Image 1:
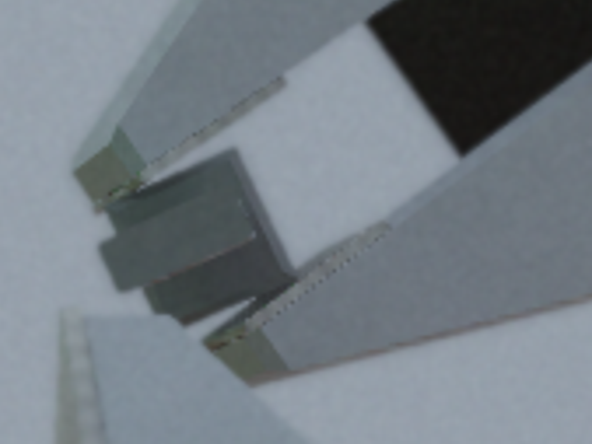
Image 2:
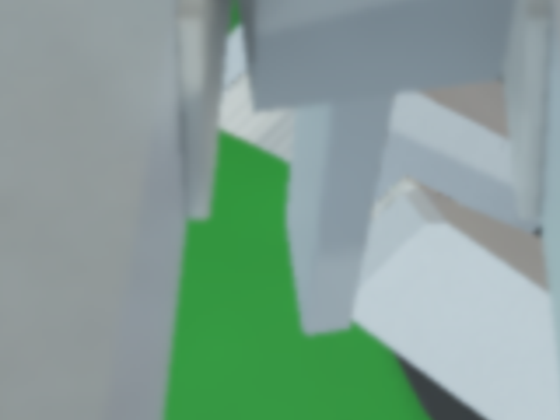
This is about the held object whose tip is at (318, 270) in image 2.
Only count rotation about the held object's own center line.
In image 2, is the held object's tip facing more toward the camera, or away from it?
away
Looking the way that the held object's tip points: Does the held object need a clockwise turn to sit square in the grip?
yes
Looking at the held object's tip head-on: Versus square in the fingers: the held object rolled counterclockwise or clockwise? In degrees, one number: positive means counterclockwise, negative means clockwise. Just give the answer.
-10
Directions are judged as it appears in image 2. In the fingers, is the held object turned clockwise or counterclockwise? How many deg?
10 degrees counterclockwise
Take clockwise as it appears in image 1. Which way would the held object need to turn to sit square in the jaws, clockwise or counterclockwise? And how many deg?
10 degrees counterclockwise
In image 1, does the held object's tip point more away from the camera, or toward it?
toward
